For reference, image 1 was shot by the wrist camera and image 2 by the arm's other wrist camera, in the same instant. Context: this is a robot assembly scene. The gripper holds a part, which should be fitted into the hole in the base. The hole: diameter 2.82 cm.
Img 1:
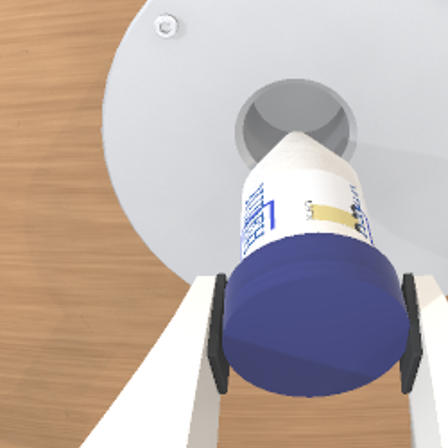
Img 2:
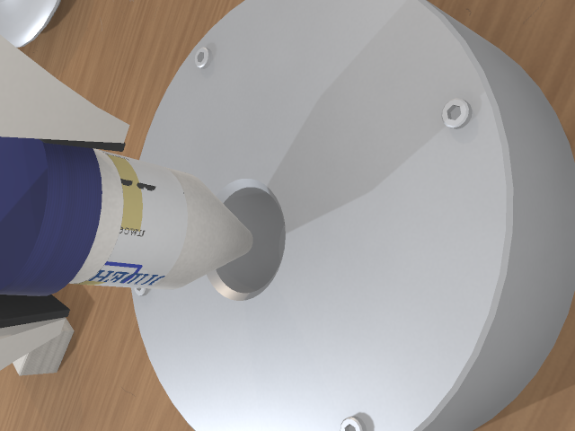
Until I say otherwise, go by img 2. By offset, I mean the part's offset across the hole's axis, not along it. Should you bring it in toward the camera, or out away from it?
Out away from it

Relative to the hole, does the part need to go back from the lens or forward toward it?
Back from the lens, 1.5 mm.

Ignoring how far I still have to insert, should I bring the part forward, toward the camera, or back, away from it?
I should bring it back.

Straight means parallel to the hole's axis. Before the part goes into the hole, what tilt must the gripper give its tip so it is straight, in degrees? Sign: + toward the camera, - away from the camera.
+5°

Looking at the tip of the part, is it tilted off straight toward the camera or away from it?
Away

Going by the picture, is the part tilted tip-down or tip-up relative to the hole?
tip-down

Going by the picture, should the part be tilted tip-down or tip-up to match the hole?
tip-up

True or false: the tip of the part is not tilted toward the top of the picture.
True
